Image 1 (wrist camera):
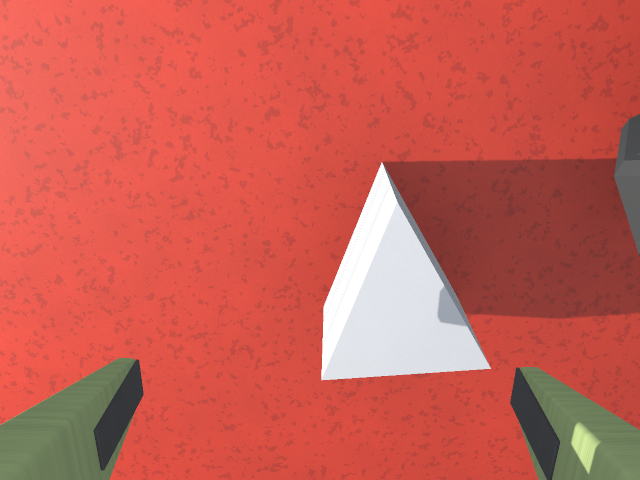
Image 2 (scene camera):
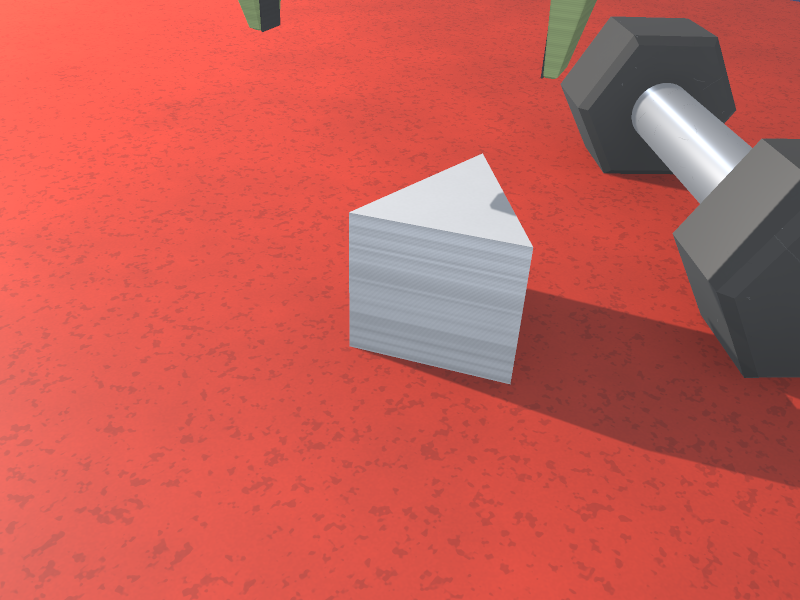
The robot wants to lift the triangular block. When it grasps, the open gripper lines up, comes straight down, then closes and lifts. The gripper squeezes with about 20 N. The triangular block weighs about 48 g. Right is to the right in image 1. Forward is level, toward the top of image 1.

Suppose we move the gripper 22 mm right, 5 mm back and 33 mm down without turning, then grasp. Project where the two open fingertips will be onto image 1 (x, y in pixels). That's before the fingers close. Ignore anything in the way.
[268, 318] and [556, 324]

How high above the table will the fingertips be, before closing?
46 mm

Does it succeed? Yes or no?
No
